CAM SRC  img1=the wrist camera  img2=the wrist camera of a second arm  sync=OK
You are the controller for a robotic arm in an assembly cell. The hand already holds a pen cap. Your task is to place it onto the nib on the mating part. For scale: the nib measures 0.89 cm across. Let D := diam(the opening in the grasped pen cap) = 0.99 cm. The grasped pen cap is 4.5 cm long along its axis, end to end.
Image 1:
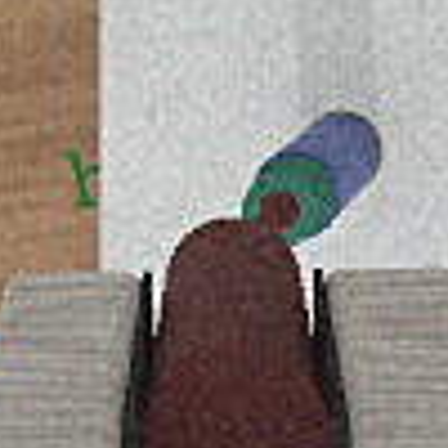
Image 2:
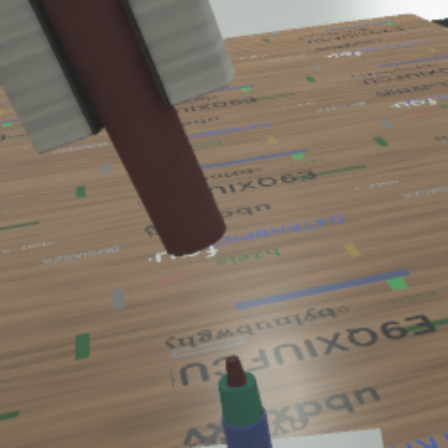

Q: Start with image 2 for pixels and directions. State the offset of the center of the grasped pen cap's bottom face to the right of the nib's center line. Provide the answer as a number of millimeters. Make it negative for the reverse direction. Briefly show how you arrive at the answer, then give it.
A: Leading end at (196, 239), nib at (232, 358)
Gap along the axis ≈ 26.2 mm
Pushed straight on, it lands at (221, 358)
Its miss has a component of 10.5 px to the left
Scale that way ≈ 4.88 px/mm
Offset = 10.5 / 4.88 = 2.2 mm
Answer: -2.2

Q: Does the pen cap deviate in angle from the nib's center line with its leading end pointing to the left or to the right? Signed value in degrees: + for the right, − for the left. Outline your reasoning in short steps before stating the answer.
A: Leading end at (196, 239)
30 mm back along its center line: (120, 75)
If it were straight, that would be at (160, 65)
The difference has a component of 41.8 px to the left
At about 6.29 px/mm, that's 41.8 / 6.29 = 6.6 mm
Its tail end leans asin(6.6 / 30) = 13° that way, so its leading end points to the right
Answer: 13

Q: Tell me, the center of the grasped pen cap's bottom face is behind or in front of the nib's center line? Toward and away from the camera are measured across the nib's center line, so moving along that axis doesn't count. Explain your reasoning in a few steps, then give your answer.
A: Image 2: leading end at (196, 239), nib at (232, 358)
Image 1: leading end at (233, 283), nib at (268, 221)
Let g be the gap along the axis, d the offset away from image 2's camera, and s the offset to the right in image 2
s ≈ -2.1 mm
In image 2 it looks 22.8 mm out along the axis: 0.85 g + 0.52 d = 22.8
In image 1 it looks 1.9 mm across the axis (down is positive): 0.81 d - 0.58 s = 1.9
Solving: g = 26.3 mm, d = 0.8 mm
Answer: Behind
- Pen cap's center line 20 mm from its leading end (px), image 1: (233, 339)
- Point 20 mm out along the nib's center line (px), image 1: (224, 262)
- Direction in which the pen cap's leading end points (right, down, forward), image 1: [0.03, -0.11, 0.99]
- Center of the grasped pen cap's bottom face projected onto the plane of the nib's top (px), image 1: (289, 226)

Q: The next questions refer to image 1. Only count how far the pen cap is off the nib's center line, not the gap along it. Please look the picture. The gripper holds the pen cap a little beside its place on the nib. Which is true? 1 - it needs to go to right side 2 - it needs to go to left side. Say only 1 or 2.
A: 2
